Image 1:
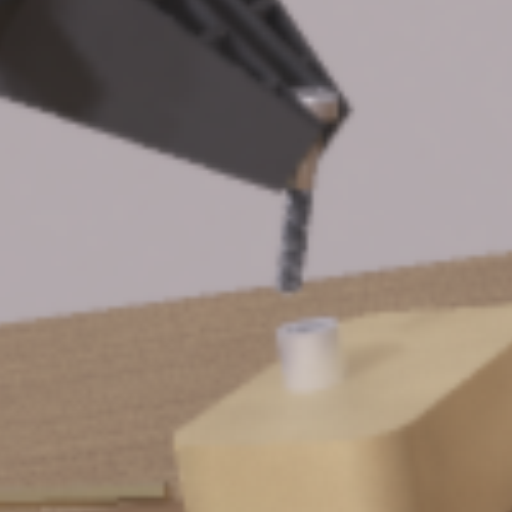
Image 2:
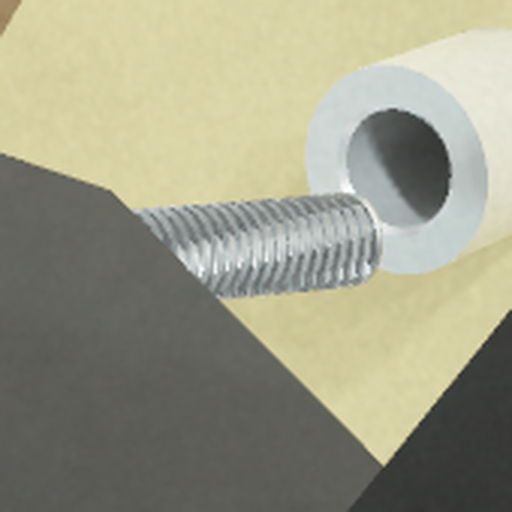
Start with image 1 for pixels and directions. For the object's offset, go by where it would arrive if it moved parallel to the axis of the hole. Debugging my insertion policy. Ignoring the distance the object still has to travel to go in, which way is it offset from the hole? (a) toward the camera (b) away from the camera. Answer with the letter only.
b

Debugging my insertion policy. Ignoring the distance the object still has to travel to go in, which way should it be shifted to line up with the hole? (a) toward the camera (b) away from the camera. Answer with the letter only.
a

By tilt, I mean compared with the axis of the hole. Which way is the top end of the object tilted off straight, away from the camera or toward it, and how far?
Toward the camera, 5.0 degrees

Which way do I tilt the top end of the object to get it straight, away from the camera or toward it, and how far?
Away from the camera, 5.0 degrees

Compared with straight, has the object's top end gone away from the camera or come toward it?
Toward

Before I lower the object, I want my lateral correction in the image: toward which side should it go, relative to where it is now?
The right.

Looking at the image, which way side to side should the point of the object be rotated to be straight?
Right
